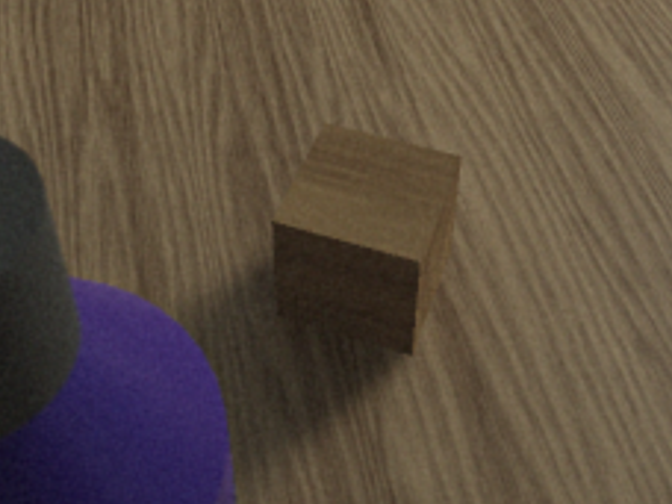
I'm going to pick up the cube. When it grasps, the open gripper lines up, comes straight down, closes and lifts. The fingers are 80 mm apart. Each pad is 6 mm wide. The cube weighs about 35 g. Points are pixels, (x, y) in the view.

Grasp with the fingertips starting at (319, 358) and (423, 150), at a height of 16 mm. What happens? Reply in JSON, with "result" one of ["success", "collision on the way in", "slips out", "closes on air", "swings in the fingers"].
{"result": "success"}
